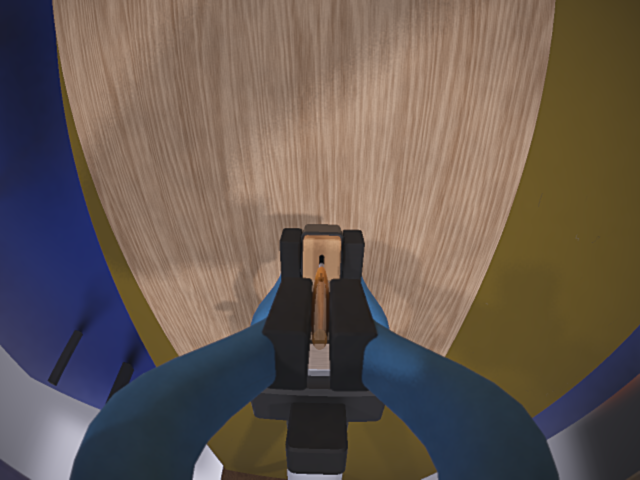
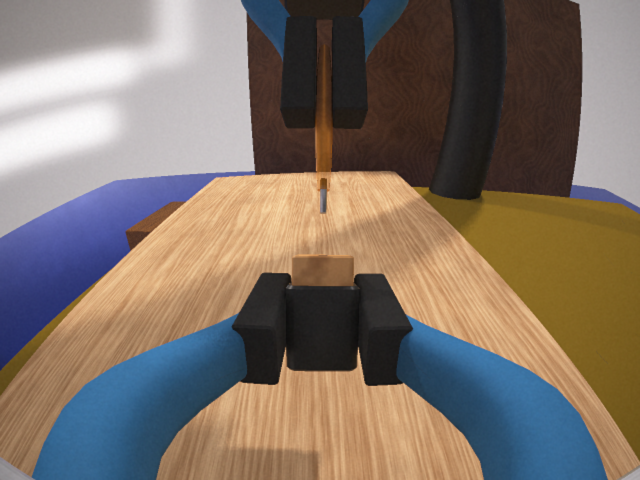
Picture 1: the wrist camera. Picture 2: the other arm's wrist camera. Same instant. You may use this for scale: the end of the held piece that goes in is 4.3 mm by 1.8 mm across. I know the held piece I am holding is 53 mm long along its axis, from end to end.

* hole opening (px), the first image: [321, 260]
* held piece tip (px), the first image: [321, 268]
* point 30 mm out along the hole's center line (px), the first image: [321, 285]
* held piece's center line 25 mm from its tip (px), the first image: [320, 293]
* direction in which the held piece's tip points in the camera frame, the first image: [0.01, -0.21, 0.98]
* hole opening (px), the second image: [322, 255]
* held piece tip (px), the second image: [323, 213]
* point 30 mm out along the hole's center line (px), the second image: [323, 148]
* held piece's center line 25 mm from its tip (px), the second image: [323, 127]
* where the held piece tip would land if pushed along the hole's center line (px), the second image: [322, 255]
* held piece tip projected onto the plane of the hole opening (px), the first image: [321, 260]

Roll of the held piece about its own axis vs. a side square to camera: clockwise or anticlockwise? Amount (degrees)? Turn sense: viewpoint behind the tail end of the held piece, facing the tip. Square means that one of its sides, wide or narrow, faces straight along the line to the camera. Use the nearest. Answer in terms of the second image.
Can't tell exactly from this view: probably between 8° clockwise and 23° anticlockwise. I'd look again from closer, or from another side.

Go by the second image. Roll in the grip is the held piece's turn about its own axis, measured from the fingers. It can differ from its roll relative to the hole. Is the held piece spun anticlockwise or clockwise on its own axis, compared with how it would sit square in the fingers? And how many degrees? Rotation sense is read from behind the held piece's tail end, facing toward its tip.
0°

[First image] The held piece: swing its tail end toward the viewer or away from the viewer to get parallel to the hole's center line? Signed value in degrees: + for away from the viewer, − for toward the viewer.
0
